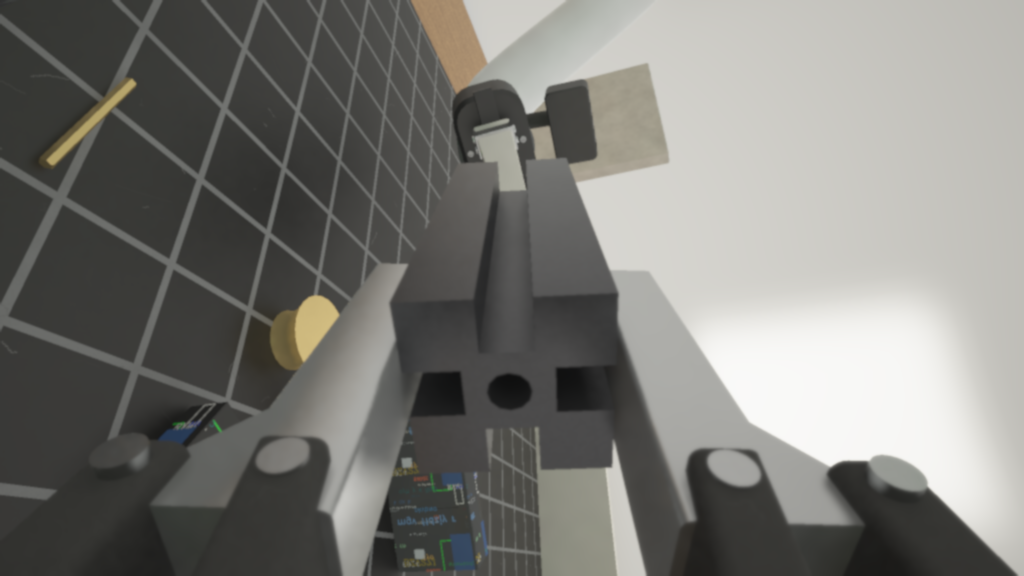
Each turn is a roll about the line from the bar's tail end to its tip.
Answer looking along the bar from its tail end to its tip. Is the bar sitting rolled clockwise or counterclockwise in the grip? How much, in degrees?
counterclockwise, 4.6°

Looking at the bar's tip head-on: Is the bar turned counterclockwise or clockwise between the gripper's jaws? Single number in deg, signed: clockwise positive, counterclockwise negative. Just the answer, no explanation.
+4.6

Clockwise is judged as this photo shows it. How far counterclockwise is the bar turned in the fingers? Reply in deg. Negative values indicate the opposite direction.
+4.6

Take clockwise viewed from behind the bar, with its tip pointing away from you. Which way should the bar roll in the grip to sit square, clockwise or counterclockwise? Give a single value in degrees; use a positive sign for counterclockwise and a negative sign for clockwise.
-4.6

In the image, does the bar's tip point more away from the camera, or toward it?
away
